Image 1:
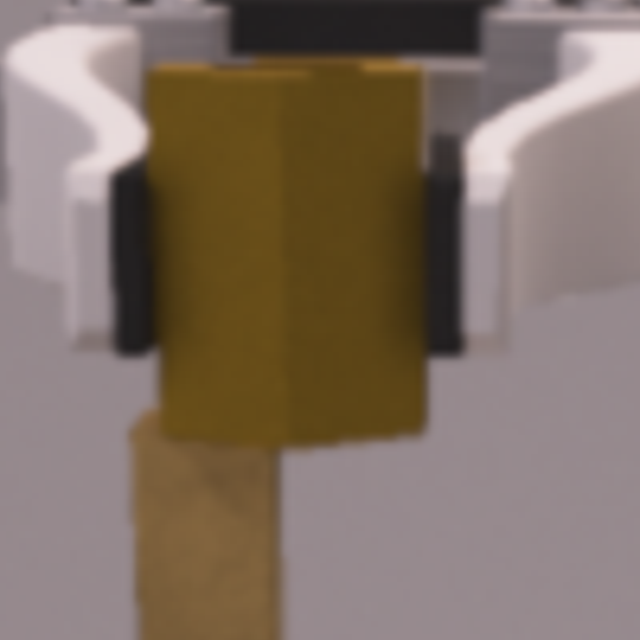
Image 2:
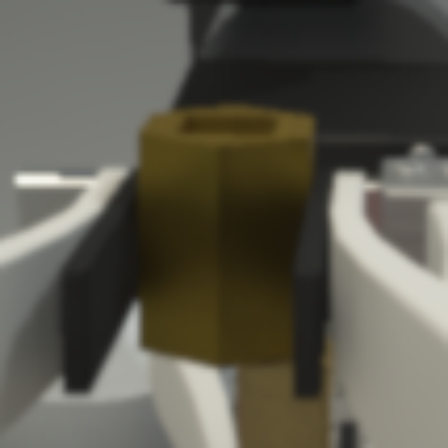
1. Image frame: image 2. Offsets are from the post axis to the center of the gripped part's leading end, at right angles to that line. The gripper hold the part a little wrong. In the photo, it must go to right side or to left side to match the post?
Right side
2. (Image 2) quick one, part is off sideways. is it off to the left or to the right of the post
to the left
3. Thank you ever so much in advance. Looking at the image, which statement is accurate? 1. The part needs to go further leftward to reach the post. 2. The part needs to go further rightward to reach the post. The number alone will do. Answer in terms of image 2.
2
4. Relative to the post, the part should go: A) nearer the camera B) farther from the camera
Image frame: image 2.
A
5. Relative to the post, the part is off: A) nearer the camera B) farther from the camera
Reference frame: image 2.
B
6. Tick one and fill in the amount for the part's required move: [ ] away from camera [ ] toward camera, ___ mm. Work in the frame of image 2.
Toward camera, 3.4 mm
